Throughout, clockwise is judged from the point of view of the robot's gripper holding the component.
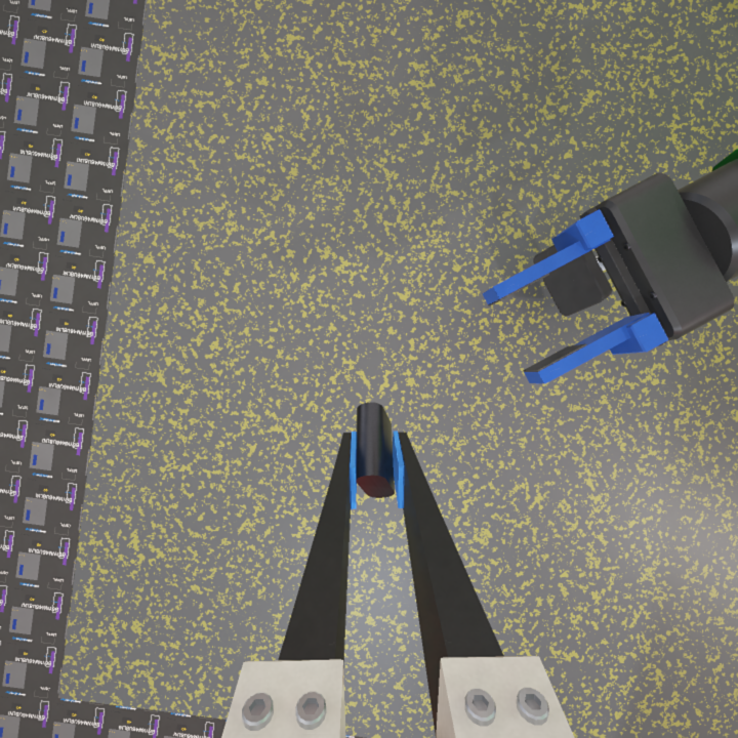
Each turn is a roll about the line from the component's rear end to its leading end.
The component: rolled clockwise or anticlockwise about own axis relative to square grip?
anticlockwise
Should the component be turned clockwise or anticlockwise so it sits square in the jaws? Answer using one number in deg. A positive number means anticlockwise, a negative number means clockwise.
-17
